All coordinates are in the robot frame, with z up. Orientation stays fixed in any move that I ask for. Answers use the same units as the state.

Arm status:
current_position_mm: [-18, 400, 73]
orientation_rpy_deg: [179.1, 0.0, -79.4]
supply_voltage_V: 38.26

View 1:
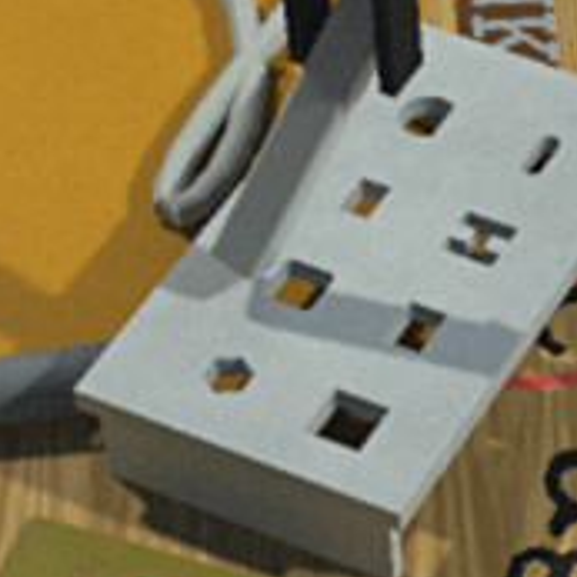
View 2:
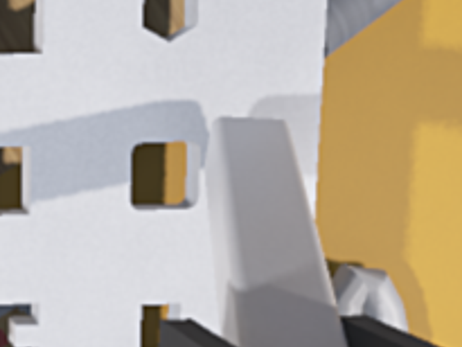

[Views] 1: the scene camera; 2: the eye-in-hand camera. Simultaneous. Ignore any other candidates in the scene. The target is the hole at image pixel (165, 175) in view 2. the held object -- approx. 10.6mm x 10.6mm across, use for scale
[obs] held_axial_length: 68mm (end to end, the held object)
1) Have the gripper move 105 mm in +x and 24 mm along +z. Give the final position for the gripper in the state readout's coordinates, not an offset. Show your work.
Now at [-18, 400, 73]
Move by [105, 0, 24]
x: -18 + 105 = 87
y: 400 + 0 = 400
z: 73 + 24 = 97
Answer: [87, 400, 97]
